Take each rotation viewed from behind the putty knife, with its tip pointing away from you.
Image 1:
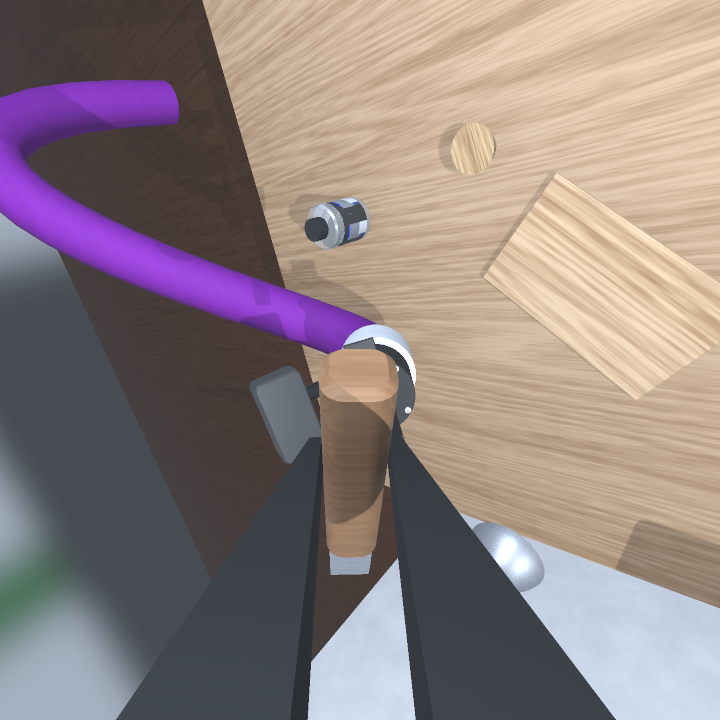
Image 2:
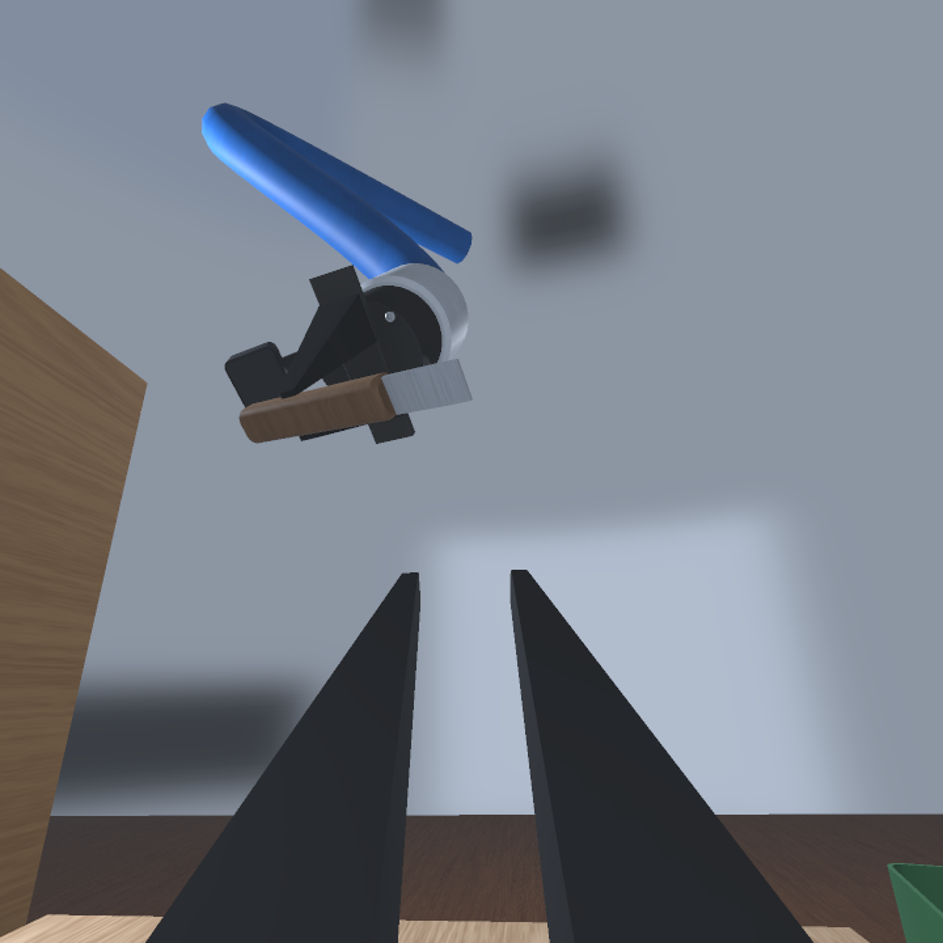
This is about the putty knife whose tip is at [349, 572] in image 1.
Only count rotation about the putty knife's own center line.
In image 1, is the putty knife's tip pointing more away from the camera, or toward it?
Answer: away
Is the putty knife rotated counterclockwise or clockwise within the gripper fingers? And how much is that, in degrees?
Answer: 0°
